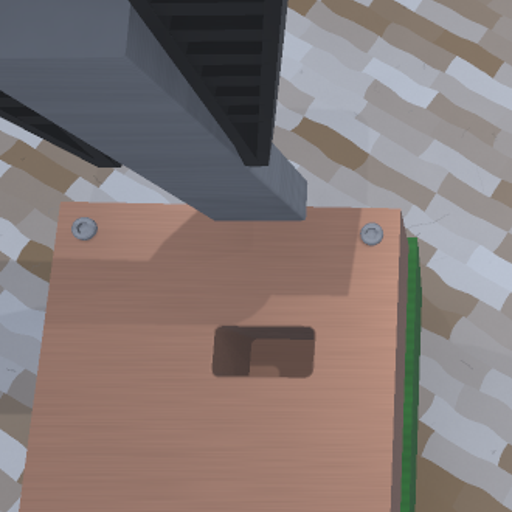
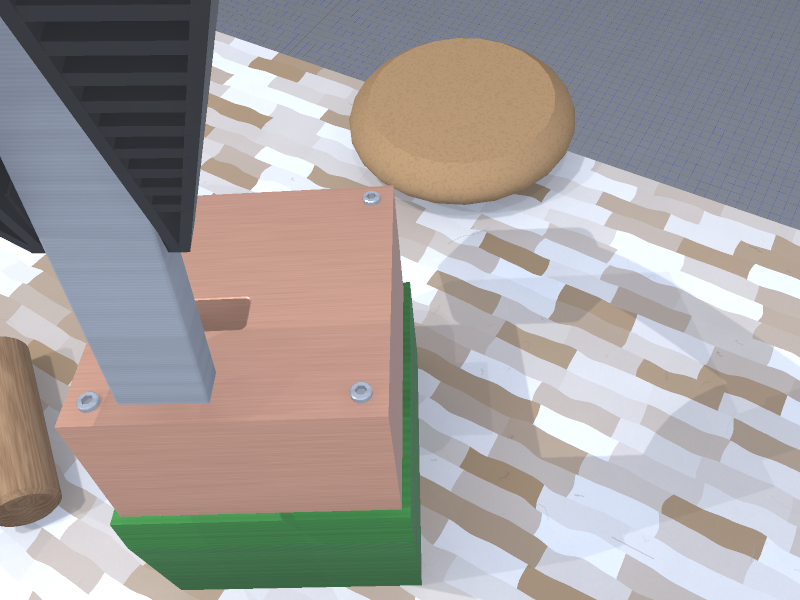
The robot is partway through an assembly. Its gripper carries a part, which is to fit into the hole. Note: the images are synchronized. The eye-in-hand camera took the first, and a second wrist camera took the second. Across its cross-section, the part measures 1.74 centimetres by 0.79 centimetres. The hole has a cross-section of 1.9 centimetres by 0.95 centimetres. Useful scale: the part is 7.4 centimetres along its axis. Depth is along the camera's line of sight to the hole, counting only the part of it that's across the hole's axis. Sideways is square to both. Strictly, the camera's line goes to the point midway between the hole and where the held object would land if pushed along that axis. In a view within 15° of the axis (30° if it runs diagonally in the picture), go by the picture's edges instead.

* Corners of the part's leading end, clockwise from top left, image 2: (126, 371), (216, 370), (209, 403), (115, 404)
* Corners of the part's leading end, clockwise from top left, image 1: (215, 180), (307, 179), (305, 220), (212, 221)
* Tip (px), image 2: (167, 387)
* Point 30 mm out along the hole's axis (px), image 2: (165, 211)
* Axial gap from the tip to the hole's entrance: 10.0 mm

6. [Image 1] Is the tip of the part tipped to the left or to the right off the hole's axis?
Right

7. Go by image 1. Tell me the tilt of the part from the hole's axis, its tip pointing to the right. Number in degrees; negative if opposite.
4

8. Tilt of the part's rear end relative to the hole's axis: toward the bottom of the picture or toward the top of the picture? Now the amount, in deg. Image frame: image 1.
1 deg down

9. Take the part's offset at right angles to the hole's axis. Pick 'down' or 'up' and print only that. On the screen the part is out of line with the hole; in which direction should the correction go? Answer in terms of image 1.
down

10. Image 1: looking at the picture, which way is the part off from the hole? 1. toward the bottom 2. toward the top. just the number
2
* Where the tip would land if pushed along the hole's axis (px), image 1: (271, 212)
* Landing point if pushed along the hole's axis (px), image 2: (182, 417)
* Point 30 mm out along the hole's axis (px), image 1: (221, 338)
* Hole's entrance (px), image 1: (263, 351)
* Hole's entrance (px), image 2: (206, 314)
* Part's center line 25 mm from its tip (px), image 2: (131, 294)
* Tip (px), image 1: (260, 200)

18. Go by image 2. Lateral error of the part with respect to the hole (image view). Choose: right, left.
Left

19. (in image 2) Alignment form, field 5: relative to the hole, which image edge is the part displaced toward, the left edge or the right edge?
Left edge
